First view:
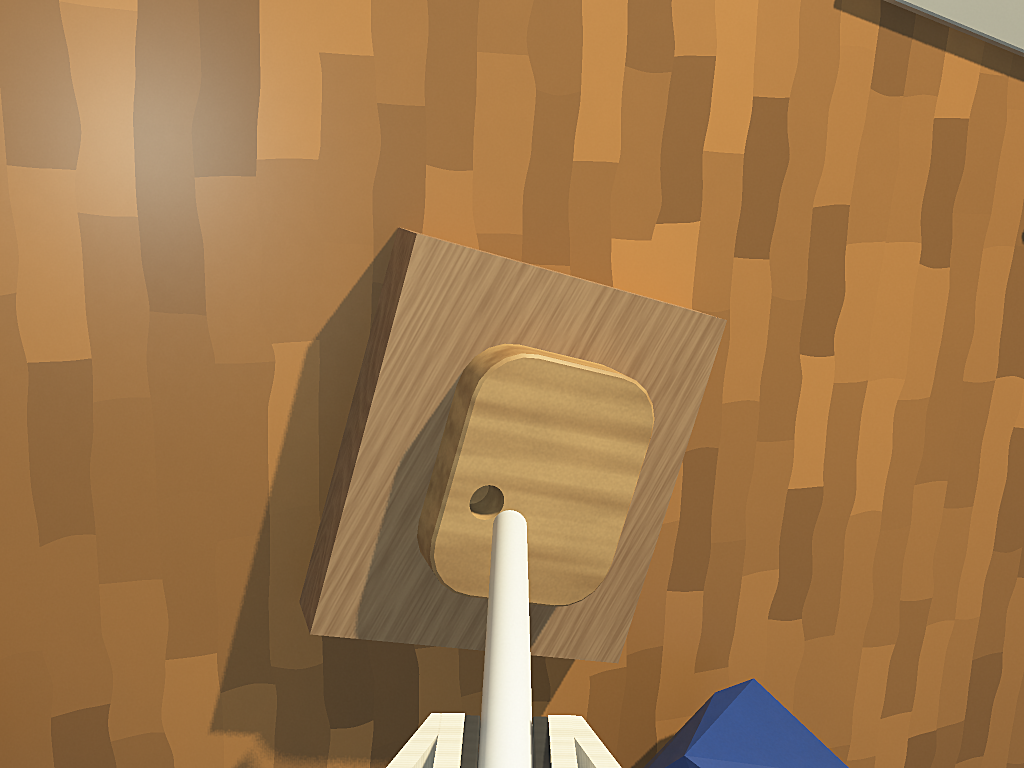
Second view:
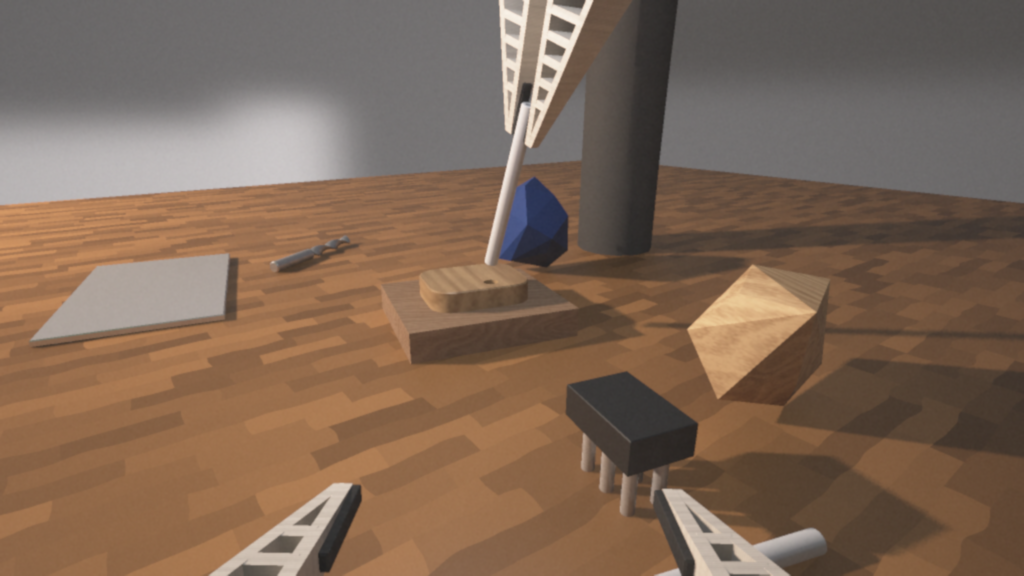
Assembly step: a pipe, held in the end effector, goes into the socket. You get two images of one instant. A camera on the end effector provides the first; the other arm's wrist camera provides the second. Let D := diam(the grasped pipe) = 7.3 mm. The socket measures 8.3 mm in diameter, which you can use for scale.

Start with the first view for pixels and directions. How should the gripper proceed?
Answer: Swing the pipe's tail end 21° to the right, pivoting on its tip. Shift the pipe 1 mm to the left and 1 mm toward the top of the picture. Then guide it straight in.
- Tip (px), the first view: (509,526)
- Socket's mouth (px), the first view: (487,502)
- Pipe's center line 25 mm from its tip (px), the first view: (508,577)
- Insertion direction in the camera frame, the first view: [-0.35, -0.23, 0.91]
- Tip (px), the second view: (491,262)
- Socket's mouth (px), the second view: (490,281)
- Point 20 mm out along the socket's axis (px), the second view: (490,247)
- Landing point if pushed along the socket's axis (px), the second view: (491,280)
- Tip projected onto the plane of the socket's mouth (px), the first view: (492,507)
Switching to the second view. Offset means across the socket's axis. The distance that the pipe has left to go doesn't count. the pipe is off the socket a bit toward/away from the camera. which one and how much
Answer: away, 2 mm
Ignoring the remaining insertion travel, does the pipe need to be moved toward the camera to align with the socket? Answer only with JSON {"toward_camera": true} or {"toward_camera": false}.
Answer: {"toward_camera": true}
